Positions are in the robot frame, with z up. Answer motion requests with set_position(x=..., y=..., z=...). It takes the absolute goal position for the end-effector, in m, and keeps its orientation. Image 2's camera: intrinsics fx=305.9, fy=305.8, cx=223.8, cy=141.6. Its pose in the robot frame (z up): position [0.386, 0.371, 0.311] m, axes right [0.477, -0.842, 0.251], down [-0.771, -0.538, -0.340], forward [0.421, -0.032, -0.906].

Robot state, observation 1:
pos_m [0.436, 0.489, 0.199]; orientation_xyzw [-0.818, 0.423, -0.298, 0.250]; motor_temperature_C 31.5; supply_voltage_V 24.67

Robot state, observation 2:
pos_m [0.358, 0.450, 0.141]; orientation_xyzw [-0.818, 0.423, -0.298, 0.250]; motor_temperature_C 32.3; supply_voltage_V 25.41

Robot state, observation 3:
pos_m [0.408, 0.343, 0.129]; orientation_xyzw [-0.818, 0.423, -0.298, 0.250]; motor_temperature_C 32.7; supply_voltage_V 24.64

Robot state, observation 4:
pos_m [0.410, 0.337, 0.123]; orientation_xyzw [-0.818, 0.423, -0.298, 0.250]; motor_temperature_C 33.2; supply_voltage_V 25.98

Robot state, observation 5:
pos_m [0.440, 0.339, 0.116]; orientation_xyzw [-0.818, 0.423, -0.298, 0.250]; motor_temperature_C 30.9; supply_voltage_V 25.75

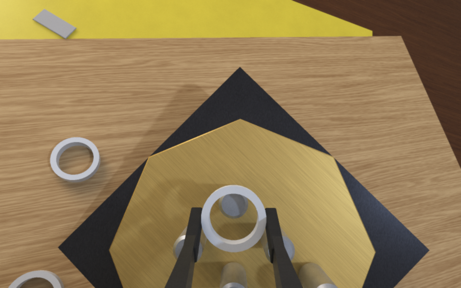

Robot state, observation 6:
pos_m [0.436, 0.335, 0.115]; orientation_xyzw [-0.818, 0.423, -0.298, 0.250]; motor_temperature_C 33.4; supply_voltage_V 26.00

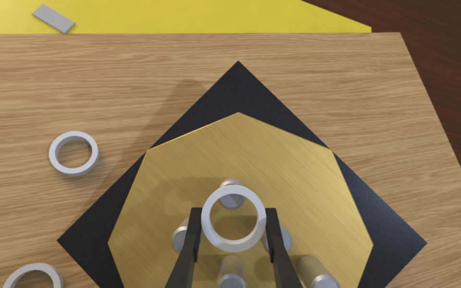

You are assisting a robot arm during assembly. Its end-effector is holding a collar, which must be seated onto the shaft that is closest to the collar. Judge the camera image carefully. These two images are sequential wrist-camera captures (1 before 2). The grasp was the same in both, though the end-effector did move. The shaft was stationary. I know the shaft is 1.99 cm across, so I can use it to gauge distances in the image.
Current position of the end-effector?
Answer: [0.436, 0.335, 0.115]
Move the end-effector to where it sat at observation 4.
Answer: set_position(x=0.410, y=0.337, z=0.123)
